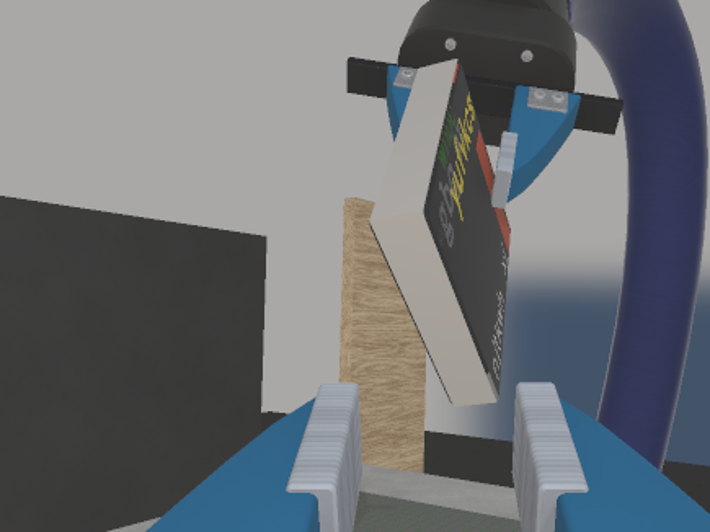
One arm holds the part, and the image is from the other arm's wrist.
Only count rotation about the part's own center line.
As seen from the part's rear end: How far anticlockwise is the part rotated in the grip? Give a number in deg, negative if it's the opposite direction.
-22.7
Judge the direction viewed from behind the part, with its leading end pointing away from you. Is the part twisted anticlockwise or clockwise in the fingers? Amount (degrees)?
clockwise, 22.7°
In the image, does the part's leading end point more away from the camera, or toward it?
toward
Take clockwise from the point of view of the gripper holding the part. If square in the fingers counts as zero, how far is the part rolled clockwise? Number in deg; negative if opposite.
22.7
